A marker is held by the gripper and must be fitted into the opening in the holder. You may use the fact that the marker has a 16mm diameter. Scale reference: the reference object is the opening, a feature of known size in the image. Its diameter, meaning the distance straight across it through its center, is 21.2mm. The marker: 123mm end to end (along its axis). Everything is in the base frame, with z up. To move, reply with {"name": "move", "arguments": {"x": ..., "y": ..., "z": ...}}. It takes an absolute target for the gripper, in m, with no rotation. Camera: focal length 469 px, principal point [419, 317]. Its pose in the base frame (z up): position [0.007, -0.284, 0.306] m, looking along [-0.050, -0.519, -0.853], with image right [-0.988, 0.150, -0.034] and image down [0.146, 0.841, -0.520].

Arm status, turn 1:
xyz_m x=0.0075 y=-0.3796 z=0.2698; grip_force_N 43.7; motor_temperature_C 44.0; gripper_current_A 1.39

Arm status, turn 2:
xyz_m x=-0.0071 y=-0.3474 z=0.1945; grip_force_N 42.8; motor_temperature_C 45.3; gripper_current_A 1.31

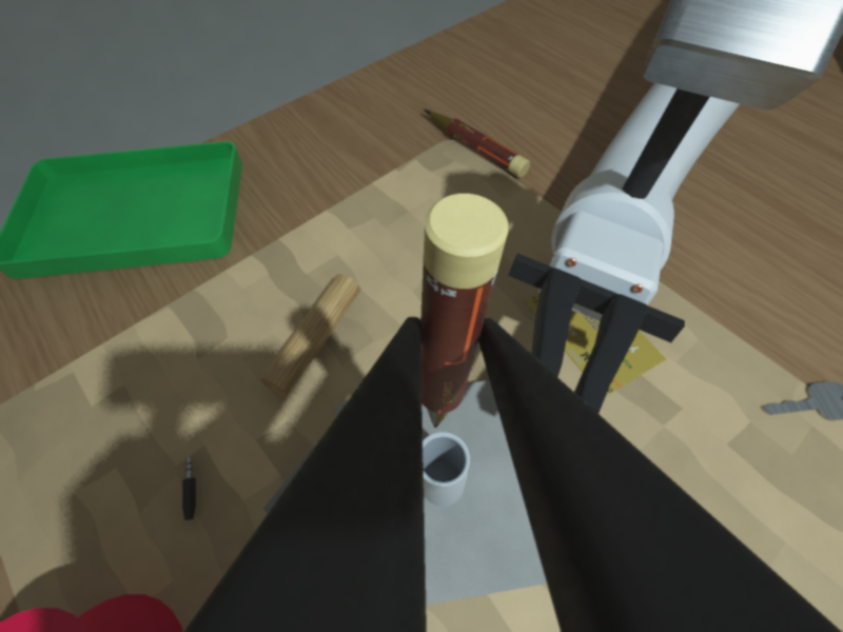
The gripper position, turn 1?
x=0.0075 y=-0.3796 z=0.2698

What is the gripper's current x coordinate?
-0.0071 m

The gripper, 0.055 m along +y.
{"name": "move", "arguments": {"x": -0.0071, "y": -0.2924, "z": 0.1945}}
